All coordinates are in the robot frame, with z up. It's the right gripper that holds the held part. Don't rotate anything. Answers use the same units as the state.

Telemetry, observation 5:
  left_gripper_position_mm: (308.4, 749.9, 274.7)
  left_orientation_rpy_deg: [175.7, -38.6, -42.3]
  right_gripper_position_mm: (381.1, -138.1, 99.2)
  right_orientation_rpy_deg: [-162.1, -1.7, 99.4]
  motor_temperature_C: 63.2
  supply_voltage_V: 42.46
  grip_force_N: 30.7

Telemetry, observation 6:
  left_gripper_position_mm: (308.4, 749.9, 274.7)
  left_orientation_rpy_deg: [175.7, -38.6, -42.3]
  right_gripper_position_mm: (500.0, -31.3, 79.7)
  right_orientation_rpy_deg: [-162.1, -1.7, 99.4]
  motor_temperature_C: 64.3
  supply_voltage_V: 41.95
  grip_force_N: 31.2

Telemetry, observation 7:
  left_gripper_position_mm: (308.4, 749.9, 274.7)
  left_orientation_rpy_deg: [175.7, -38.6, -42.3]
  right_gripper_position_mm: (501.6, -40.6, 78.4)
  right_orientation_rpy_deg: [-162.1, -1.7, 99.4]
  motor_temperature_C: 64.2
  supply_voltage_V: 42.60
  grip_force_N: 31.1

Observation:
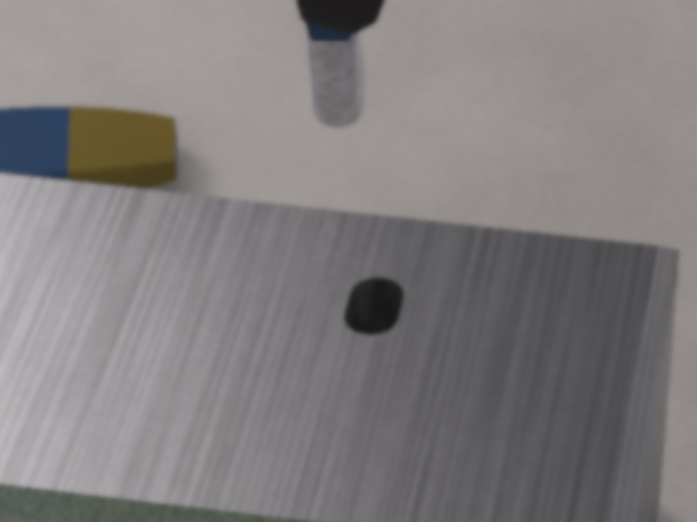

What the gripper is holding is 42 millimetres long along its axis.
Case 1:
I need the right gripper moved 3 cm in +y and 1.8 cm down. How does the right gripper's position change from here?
(0.0, 30.0, -18.0)
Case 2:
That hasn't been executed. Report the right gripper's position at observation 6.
(500.0, -31.3, 79.7)
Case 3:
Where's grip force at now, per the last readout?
31.1 N
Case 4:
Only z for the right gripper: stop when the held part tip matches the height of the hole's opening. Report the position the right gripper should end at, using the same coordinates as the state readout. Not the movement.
(501.6, -40.6, 50.2)
